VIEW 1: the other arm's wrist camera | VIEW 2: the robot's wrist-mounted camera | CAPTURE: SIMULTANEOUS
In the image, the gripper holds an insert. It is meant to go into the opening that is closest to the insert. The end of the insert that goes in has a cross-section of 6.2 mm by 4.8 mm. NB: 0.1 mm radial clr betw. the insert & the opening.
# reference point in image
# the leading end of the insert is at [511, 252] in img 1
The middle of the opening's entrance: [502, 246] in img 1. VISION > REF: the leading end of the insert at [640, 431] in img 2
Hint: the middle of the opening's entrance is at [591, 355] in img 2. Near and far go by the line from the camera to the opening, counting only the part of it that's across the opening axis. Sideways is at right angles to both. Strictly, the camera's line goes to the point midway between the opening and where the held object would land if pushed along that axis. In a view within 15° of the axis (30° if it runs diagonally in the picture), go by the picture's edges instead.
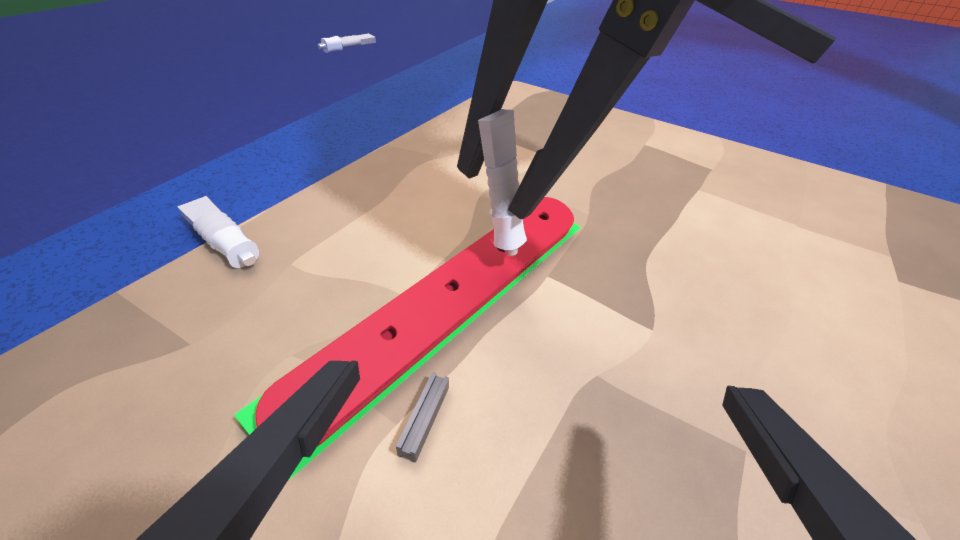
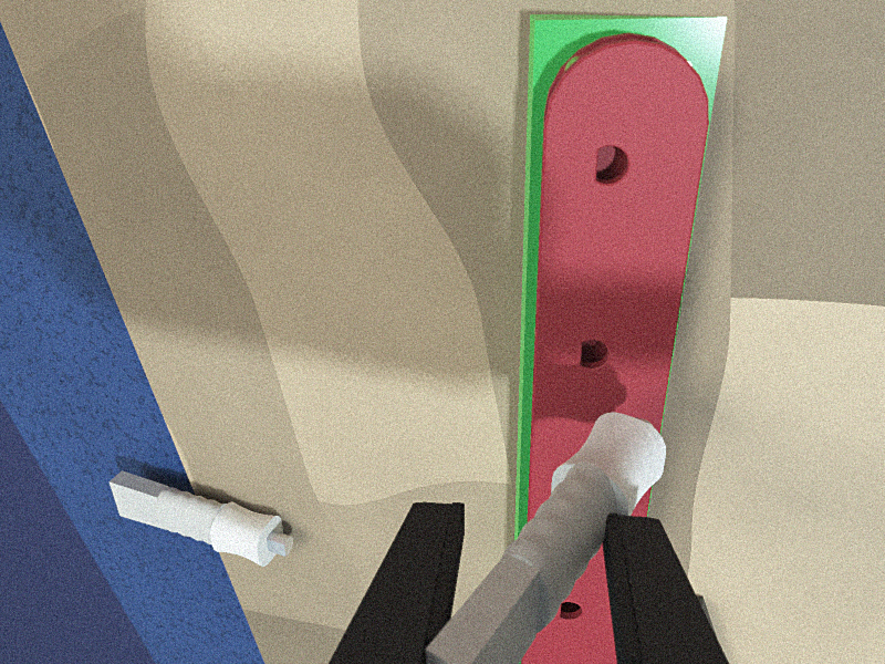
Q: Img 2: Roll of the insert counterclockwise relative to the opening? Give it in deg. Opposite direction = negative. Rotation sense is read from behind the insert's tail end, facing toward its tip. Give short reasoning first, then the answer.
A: Across its tip, its midline runs from [628, 426] to [653, 435]
Matched to the opening, that would run from [628, 426] to [653, 435]
So it's rolled about 0°
Final answer: 0

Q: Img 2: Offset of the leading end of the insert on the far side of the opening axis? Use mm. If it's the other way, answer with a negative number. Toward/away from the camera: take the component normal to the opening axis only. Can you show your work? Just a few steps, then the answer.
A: Img 2: tip at [640, 431], opening at [591, 355]
Img 1: tip at [511, 252], opening at [502, 246]
Let g be the gap along the axis, d the offset away from img 2's camera, and s the offset to the right in img 2
s ≈ 6.6 mm
In img 2 it looks 14.9 mm out along the axis: 0.54 g + 0.84 d - 0.04 s = 14.9
In img 1 it looks -0.7 mm out along the axis: 0.69 g - 0.72 d - 0.11 s = -0.7
Solving: g = 11.3 mm, d = 10.8 mm
Final answer: +10.8

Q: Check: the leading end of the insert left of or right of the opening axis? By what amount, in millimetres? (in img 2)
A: 6.6 mm right

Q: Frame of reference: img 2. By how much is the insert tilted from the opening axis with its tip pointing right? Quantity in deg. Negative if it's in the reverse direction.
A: +28

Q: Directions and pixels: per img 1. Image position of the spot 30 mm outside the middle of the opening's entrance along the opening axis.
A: [521, 204]

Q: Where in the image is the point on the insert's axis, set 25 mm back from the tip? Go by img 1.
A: [506, 203]

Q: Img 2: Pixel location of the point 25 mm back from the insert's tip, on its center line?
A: [580, 513]

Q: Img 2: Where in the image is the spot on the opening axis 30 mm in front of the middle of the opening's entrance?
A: [605, 457]

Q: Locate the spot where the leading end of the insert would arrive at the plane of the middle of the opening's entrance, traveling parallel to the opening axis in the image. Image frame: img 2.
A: [633, 395]

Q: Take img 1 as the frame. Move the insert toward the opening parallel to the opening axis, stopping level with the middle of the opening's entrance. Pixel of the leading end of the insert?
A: [504, 266]
